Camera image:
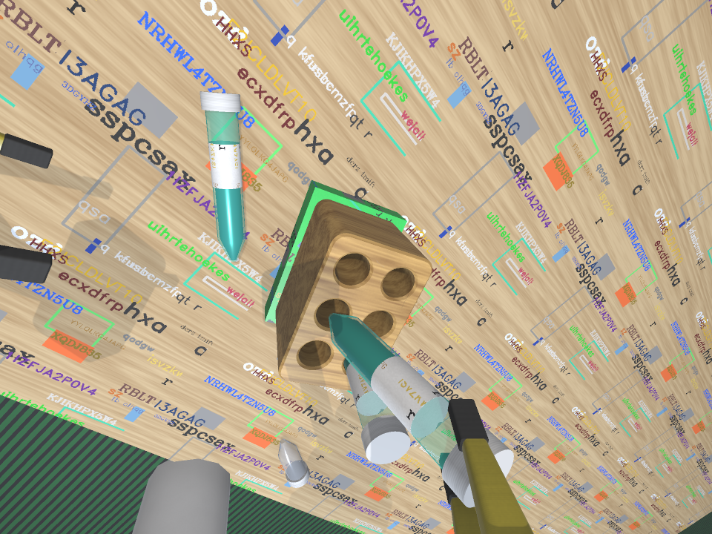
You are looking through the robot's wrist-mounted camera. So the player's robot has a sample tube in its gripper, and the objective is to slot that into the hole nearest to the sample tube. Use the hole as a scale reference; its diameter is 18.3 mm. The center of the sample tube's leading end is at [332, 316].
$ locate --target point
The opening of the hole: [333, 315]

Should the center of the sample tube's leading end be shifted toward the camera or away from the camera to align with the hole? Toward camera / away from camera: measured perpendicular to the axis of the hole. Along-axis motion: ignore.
Away
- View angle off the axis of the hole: 34.8°
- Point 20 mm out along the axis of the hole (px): [340, 337]
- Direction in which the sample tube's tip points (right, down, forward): [-0.51, -0.36, 0.78]
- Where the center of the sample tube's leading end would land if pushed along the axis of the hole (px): [331, 312]
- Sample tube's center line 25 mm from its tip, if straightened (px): [341, 347]
